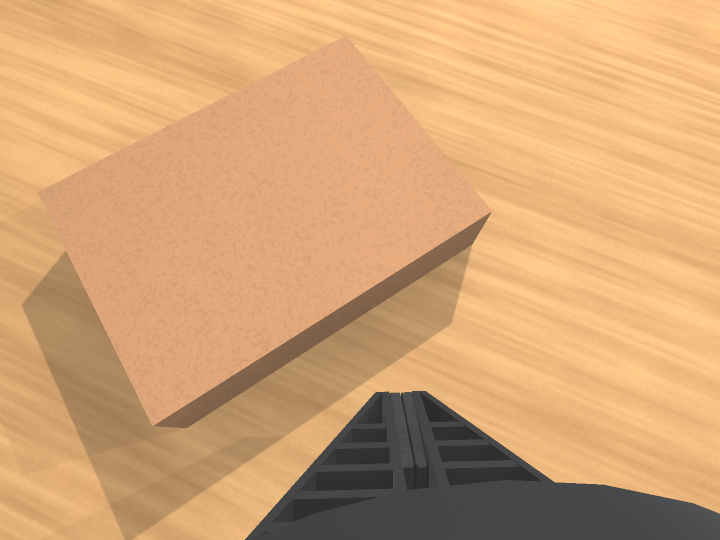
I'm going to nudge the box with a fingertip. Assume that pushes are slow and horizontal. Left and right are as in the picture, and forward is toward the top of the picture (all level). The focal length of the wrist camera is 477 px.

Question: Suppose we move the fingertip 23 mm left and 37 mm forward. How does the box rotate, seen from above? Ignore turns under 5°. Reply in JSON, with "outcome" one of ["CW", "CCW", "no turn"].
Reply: {"outcome": "no turn"}

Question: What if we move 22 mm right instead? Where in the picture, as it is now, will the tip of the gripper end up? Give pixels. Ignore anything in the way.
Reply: (495, 415)
